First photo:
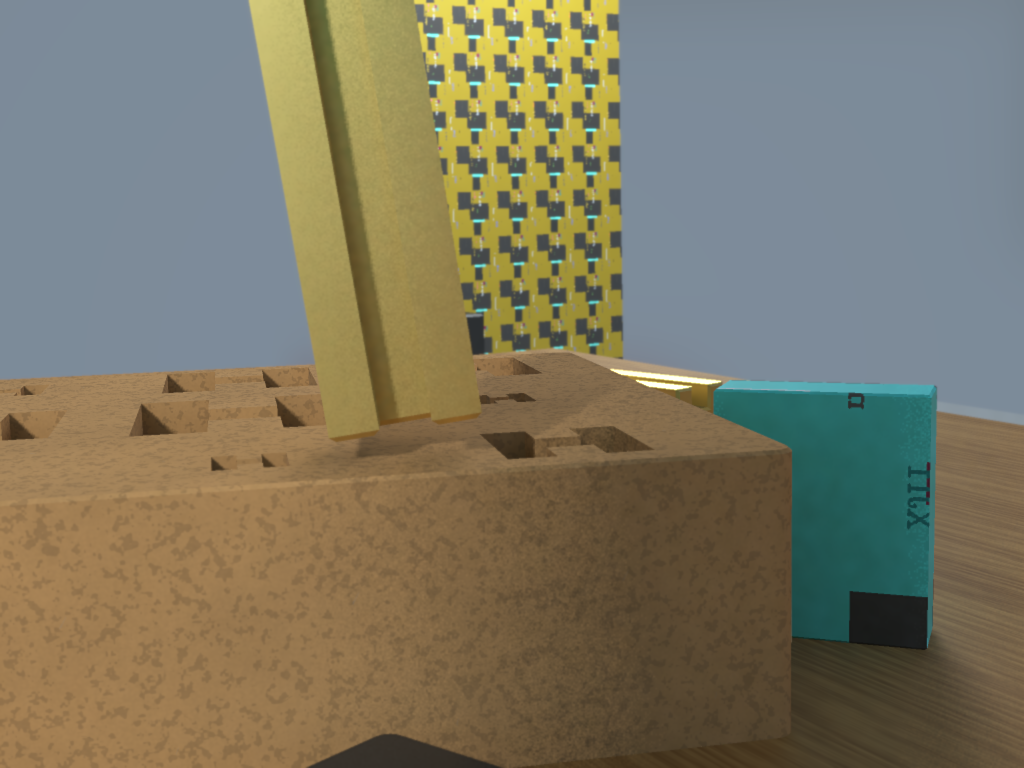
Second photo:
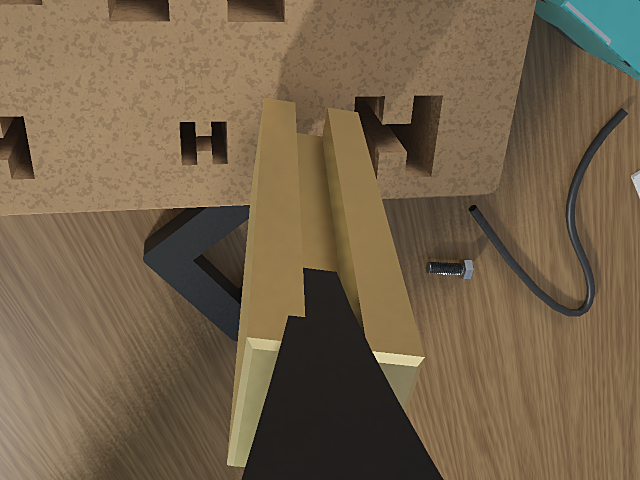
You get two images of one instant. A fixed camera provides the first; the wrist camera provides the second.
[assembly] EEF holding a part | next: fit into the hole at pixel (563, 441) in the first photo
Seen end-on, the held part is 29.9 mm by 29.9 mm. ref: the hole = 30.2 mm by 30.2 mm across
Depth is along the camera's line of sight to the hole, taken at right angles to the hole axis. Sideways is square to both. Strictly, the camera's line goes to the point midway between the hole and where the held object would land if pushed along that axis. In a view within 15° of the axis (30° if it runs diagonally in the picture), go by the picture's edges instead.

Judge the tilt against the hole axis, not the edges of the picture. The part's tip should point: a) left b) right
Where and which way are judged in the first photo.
a
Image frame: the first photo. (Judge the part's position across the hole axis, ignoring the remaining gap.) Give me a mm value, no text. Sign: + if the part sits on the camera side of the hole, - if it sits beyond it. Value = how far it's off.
5.5
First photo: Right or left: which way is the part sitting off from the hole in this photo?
left
